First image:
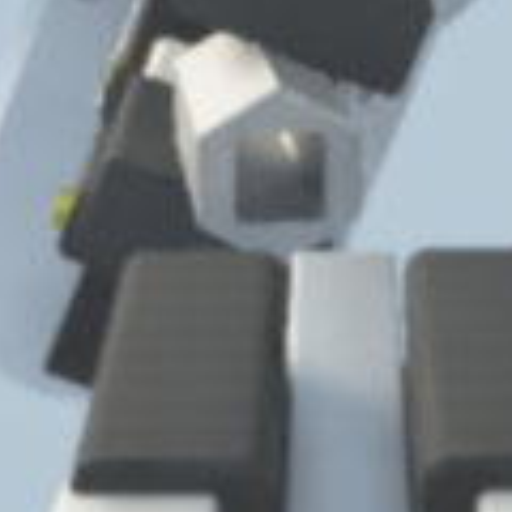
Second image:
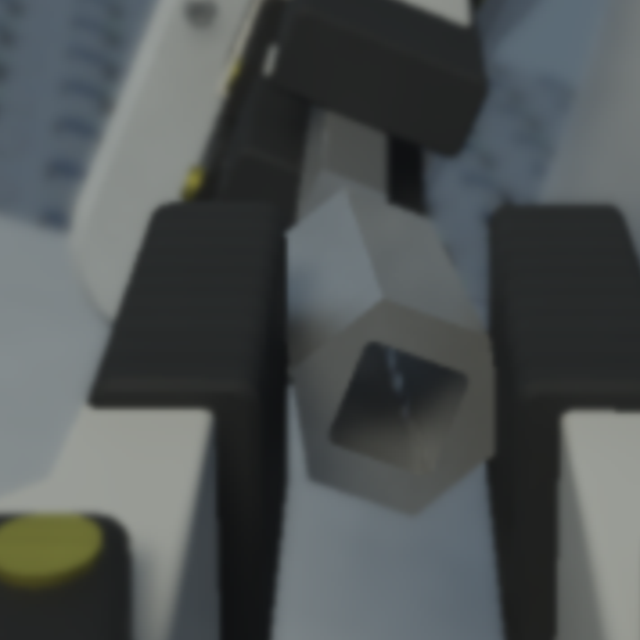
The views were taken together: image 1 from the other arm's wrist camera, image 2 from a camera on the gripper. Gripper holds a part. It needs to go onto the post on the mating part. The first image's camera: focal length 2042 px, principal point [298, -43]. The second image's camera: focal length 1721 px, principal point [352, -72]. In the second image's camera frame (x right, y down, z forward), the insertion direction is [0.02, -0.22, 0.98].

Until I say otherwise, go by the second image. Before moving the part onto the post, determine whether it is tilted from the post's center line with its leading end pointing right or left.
left
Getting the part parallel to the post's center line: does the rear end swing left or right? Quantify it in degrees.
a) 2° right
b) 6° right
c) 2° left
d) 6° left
d
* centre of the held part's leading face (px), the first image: [280, 178]
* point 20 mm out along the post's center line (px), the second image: [334, 314]
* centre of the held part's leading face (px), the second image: [356, 276]
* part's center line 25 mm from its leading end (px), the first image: [245, 98]
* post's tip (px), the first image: [345, 300]
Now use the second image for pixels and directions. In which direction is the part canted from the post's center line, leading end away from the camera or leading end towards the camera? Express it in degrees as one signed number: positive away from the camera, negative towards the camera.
7
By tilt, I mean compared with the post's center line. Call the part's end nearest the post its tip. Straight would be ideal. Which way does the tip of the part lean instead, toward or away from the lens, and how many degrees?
Away from the lens, 7°
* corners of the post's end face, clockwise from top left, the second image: [321, 168], [388, 195], [360, 258], [293, 231]
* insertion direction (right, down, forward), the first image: [-0.02, 0.23, -0.97]
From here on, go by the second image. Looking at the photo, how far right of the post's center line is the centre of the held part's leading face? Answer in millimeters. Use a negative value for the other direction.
1.5
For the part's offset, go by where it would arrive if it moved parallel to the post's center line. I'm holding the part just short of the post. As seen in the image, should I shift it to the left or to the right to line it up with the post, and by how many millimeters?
To the left, 1.5 mm
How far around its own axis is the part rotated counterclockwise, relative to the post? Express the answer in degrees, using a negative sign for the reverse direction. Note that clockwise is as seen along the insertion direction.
0
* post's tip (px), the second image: [341, 213]
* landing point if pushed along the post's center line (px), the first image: [271, 300]
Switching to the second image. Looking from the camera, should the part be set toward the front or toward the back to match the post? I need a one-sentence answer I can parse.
It should be set toward the back.
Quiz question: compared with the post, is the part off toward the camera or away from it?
Toward it
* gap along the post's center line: 22.5 mm
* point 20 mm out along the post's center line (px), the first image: [343, 189]
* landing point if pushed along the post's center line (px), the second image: [361, 168]
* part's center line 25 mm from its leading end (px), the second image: [397, 406]
